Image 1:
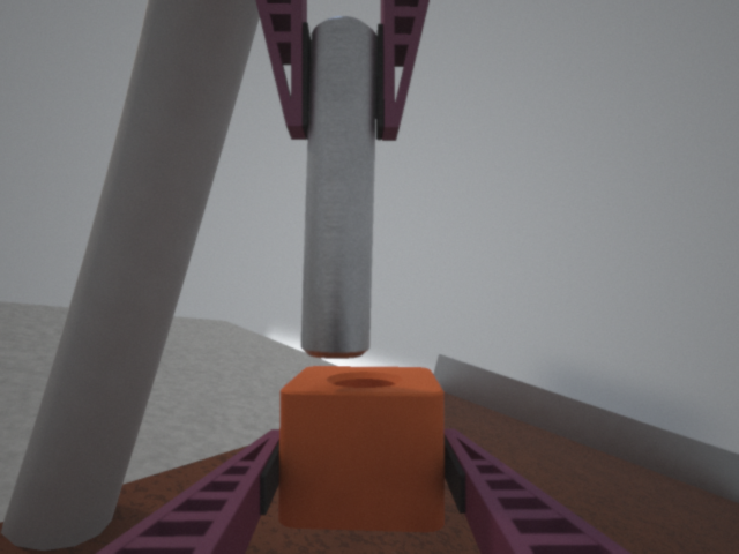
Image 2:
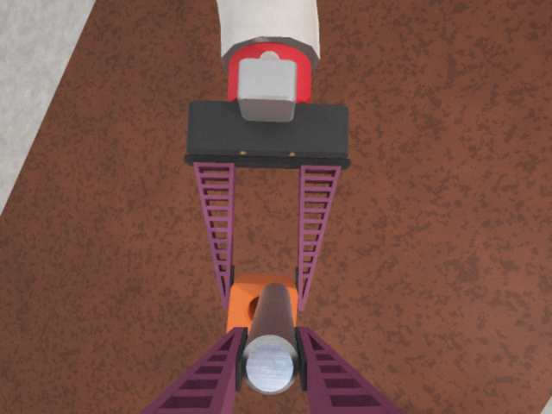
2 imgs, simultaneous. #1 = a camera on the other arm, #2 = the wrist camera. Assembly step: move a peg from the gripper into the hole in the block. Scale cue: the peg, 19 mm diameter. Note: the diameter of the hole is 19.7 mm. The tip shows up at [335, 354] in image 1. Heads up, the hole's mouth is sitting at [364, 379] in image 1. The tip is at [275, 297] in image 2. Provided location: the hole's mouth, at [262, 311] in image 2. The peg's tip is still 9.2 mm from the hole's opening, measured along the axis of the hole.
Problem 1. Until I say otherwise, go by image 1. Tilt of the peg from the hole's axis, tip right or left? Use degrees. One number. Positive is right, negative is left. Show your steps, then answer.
Tip at [335, 354]
50 mm back along its center line: [340, 175]
If it were straight, that would be at [336, 176]
The difference has a component of 4.1 px right
At about 3.56 px/mm, that's 4.1 / 3.56 = 1.2 mm
Its rear end leans asin(1.2 / 50) = 1° that way, so its tip points left
=> -1
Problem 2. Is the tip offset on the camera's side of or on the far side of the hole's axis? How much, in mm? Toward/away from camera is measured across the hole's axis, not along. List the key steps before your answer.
Image 1: tip at [335, 354], hole at [364, 379]
Image 2: tip at [275, 297], hole at [262, 311]
Let g be the gap along the axis, d the offset away from image 1's camera, and s the offset to the right in image 1
s ≈ -8.6 mm
In image 1 it looks 6.6 mm out along the axis: 0.98 g + 0.2 d + 0.01 s = 6.6
In image 2 it looks -9.3 mm out along the axis: 0.3 g + 0.95 d + 0.13 s = -9.3
Solving: g = 9.2 mm, d = -11.5 mm
=> camera's side, 11.5 mm
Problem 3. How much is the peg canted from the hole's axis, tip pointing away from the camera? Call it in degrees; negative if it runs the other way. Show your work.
Tip at [335, 354]
50 mm back along its center line: [340, 175]
If it were straight, that would be at [336, 176]
The difference has a component of 0.9 px towards the camera
At about 1.1 px/mm, that's 0.9 / 1.1 = 0.8 mm
Its rear end leans asin(0.8 / 50) = 1° that way, so its tip points away from the camera
=> 1
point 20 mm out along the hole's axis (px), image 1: [364, 313]
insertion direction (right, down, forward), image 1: [0.00, 1.00, -0.05]
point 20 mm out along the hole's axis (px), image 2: [260, 322]
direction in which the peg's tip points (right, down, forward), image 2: [0.02, 0.06, 1.00]
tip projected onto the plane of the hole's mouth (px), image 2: [275, 293]
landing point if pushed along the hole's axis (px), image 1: [334, 388]
